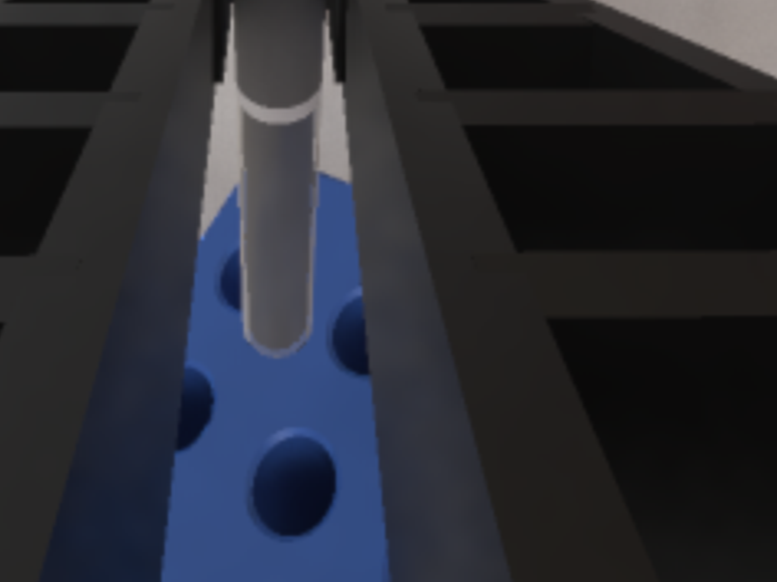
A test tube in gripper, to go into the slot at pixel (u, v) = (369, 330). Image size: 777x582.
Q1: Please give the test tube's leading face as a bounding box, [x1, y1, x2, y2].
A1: [246, 297, 308, 357]

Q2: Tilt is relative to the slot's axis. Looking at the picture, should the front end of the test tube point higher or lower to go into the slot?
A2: higher

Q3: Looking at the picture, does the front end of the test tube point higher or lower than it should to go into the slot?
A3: lower

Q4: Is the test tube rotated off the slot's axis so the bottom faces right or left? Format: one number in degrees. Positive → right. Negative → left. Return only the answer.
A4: -18.2

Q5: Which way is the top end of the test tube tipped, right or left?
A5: It's tipped right.

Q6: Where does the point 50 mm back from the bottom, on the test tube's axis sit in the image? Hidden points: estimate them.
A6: (279, 64)

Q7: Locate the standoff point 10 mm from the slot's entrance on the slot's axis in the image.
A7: (351, 299)

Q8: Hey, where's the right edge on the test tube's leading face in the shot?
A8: (308, 328)

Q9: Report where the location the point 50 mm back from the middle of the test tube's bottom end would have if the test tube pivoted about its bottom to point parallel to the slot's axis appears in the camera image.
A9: (125, 107)

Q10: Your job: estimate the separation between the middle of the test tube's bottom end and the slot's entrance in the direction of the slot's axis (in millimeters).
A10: 21 mm

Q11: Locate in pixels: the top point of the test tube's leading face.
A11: (278, 297)

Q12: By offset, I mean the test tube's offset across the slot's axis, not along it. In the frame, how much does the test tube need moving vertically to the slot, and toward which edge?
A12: 8 mm, toward the top edge

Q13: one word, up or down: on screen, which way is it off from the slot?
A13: down

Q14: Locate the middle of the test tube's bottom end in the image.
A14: (277, 327)
